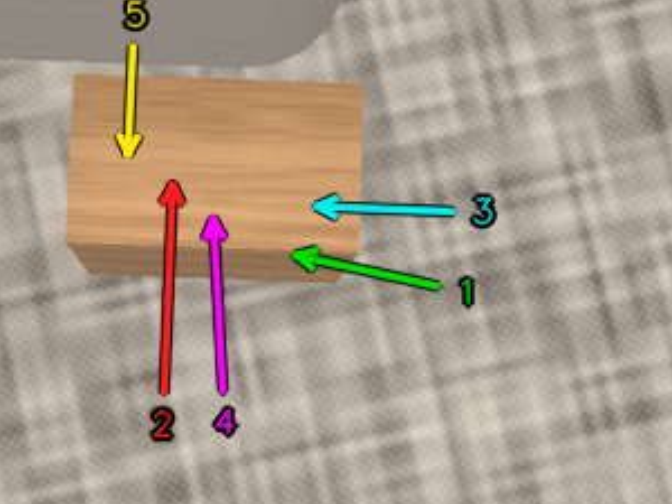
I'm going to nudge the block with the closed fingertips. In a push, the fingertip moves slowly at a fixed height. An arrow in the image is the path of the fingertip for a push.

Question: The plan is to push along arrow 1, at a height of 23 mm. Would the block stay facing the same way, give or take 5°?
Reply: No.
